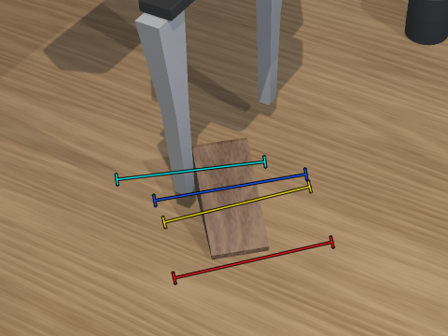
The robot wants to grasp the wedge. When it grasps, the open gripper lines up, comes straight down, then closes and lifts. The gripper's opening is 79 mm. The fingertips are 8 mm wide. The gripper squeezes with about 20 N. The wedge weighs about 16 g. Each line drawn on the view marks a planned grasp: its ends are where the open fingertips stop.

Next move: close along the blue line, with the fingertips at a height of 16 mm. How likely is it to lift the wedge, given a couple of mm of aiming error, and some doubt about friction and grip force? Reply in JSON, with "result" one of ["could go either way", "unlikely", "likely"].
{"result": "likely"}
